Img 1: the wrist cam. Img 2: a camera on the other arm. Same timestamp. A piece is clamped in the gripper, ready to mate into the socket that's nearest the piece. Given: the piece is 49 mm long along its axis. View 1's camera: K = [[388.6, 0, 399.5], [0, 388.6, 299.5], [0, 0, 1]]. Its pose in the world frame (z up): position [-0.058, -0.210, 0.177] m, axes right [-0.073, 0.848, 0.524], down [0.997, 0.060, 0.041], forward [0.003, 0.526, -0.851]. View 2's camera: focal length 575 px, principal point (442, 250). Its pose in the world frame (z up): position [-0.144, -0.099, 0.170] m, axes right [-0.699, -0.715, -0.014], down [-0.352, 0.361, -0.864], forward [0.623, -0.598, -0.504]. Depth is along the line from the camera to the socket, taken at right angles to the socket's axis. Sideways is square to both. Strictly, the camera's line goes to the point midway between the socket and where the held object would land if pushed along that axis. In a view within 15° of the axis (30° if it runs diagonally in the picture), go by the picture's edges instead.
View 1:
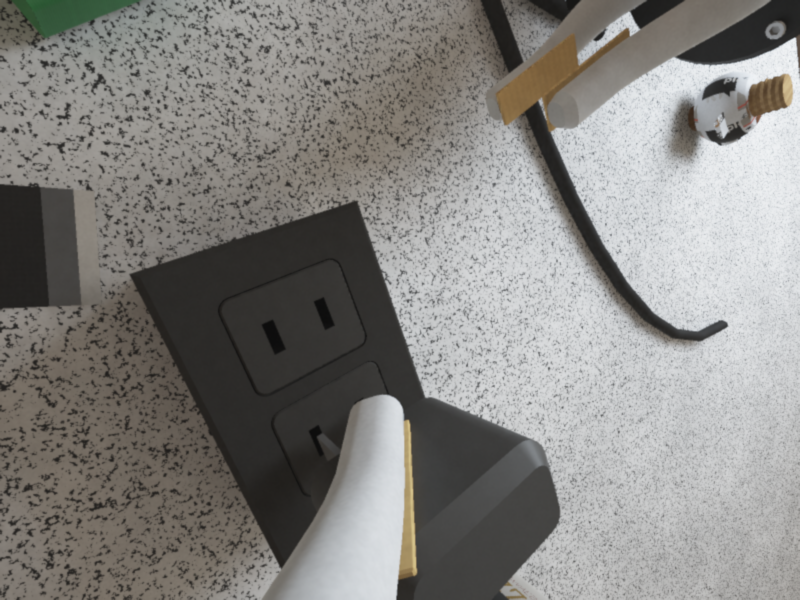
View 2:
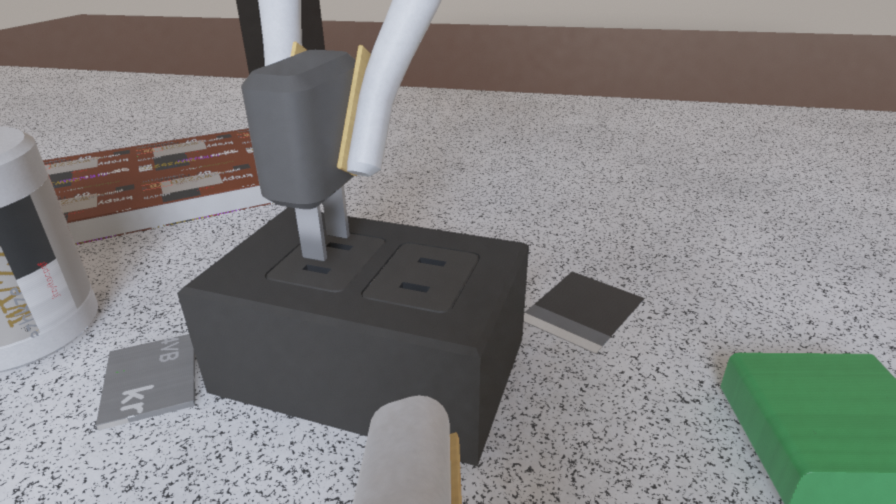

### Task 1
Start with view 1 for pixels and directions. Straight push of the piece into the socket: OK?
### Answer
Yes. It's lined up and straight, so push it straight in.
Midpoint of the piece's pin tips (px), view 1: (347, 430)
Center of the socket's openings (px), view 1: (342, 426)
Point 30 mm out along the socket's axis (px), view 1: (408, 479)
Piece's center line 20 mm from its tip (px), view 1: (389, 464)
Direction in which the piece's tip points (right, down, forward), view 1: [-0.52, -0.04, 0.85]
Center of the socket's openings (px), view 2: (328, 257)
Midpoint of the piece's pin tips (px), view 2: (327, 247)
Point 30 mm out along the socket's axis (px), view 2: (314, 152)
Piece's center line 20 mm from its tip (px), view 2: (317, 178)
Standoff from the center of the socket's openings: 3.2 mm
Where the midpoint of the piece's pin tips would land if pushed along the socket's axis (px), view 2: (328, 257)
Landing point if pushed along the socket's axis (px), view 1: (342, 426)

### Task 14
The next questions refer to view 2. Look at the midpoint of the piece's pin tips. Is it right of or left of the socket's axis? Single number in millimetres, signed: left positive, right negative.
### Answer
0.0

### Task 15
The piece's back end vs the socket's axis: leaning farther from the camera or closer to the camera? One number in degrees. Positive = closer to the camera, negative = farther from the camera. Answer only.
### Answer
0.0
